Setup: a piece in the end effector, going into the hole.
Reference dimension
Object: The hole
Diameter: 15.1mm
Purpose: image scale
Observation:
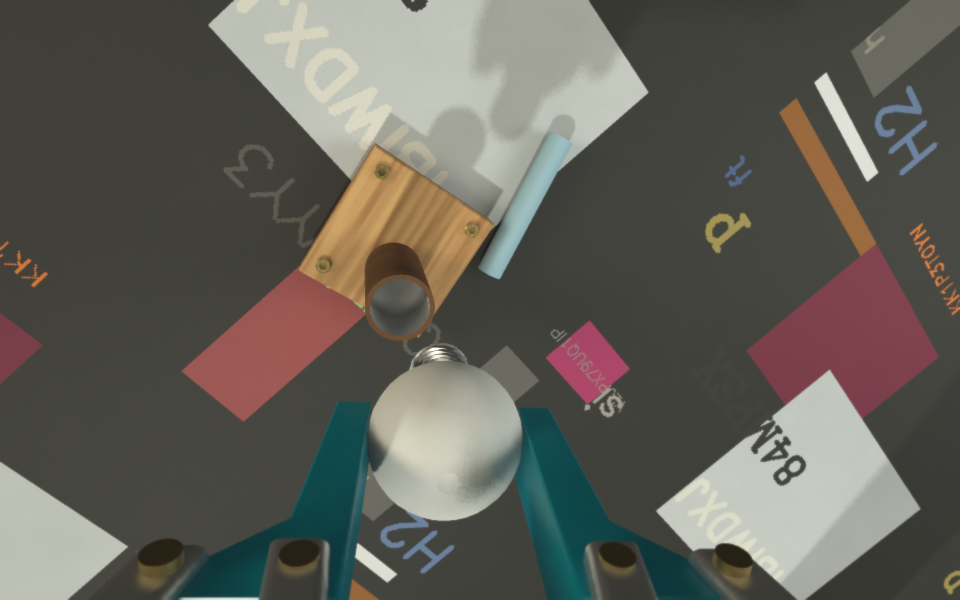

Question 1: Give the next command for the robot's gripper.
Swing the piece's back end 4.8 degrees right, pivoting on its leading end. Move the piece 0.0059 m left and 0.0107 m towards the camera. Then push it straight in.

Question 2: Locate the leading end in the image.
(439, 369)

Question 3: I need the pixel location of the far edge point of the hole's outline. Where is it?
(406, 335)

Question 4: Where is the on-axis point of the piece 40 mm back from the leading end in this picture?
(447, 465)

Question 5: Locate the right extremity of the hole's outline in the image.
(429, 301)

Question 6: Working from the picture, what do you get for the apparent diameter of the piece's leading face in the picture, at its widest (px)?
58 px

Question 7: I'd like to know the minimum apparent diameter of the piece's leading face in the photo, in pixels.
52 px

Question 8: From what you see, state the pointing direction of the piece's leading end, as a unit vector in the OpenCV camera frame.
[-0.10, -0.30, 0.95]

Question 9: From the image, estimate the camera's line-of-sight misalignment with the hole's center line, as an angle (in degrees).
18.7 degrees

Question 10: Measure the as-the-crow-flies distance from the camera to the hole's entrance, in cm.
15.4 cm

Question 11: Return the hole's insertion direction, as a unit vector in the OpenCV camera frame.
[-0.18, -0.30, 0.94]

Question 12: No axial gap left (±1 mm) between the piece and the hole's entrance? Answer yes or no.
No

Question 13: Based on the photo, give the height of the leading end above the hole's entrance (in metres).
0.0182 m

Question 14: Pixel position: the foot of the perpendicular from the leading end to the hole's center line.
(404, 333)

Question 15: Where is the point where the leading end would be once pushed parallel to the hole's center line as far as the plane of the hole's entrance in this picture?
(431, 340)

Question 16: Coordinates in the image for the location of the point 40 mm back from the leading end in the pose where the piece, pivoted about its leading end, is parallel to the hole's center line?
(467, 465)
